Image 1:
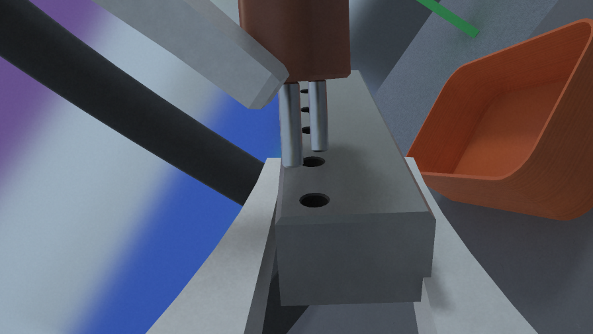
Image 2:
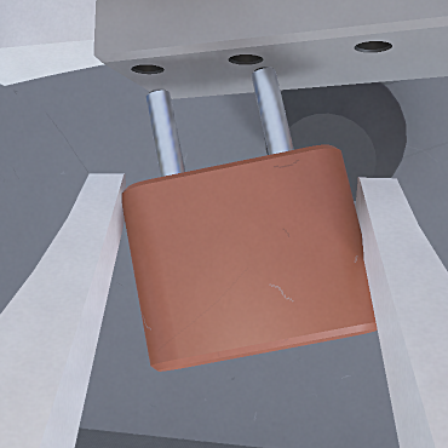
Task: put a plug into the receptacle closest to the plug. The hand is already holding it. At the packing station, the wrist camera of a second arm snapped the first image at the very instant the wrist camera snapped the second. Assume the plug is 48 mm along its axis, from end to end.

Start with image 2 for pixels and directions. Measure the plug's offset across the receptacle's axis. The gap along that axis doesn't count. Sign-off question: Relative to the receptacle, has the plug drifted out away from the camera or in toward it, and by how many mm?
In toward the camera, 2.2 mm

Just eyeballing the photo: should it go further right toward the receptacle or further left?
It should go further left.

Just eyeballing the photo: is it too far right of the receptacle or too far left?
It's too far right.

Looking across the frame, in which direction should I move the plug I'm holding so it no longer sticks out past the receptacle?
To the left.

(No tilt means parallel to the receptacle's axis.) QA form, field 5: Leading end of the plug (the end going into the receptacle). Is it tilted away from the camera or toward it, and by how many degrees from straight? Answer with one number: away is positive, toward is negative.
6°

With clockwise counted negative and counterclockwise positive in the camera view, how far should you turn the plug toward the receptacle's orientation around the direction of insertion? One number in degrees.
+19°

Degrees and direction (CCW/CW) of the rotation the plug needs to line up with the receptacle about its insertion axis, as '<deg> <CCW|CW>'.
19 CCW

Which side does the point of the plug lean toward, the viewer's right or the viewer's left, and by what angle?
The viewer's left, 12°
